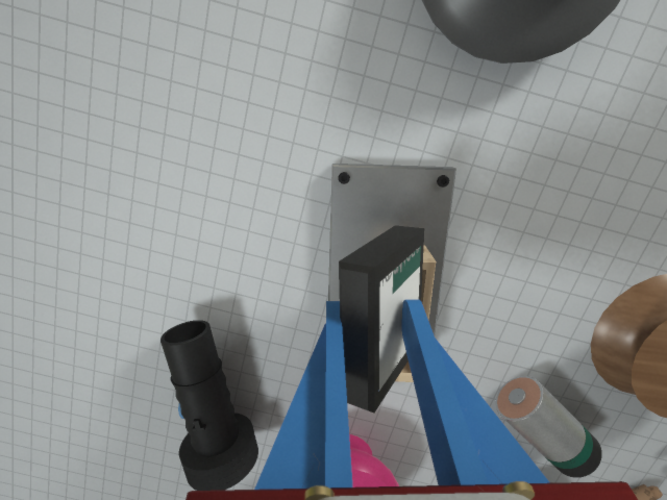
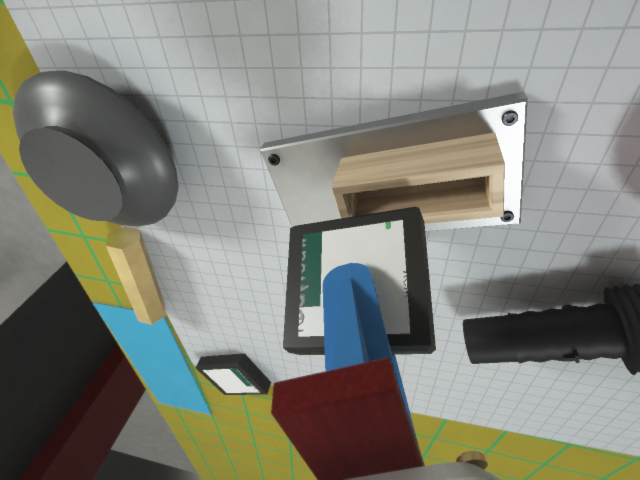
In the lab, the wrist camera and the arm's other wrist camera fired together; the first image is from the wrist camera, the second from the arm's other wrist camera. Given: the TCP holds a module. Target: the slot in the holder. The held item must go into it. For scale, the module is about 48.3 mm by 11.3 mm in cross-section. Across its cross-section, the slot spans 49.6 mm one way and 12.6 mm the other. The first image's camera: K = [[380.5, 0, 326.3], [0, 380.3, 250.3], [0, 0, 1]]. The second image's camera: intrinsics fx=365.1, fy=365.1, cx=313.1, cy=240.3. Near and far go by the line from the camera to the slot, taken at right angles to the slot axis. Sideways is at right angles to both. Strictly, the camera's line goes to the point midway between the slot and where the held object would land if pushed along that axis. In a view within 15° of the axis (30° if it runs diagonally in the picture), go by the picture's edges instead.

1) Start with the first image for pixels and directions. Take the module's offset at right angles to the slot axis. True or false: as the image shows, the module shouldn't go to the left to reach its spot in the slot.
False
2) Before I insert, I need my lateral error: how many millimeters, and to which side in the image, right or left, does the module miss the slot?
7.5 mm, right
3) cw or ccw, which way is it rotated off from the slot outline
ccw
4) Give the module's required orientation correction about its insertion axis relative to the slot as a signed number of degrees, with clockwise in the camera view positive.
3°
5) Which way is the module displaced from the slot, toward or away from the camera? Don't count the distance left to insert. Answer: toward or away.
toward
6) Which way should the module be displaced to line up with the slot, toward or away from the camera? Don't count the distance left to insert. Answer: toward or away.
away
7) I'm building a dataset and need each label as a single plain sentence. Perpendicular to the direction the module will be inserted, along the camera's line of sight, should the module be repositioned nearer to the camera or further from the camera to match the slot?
It should be repositioned further from the camera.
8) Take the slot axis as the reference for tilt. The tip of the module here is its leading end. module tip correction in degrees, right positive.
-27
